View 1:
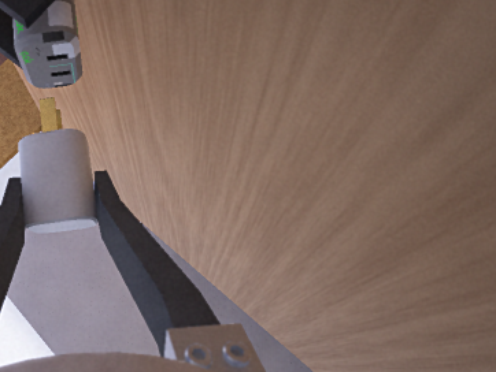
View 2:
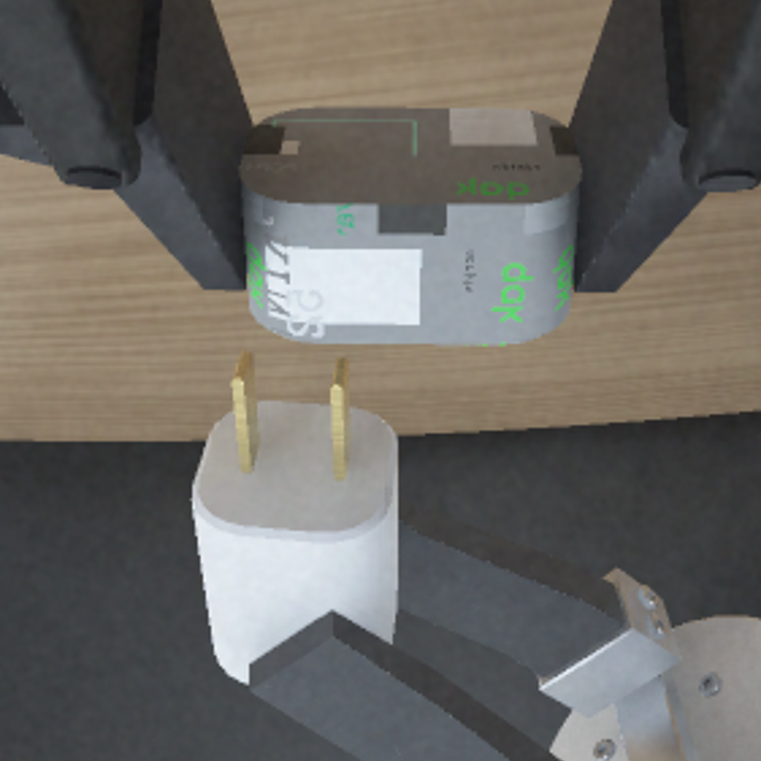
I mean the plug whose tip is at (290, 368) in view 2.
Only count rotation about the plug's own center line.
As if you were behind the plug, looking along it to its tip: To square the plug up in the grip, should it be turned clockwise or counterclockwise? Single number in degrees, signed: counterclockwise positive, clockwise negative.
-10
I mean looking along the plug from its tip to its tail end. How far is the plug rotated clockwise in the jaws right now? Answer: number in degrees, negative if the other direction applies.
10
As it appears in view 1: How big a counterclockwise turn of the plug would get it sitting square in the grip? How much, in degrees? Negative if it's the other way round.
-10
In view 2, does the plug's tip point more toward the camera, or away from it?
toward
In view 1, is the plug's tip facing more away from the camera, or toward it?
away
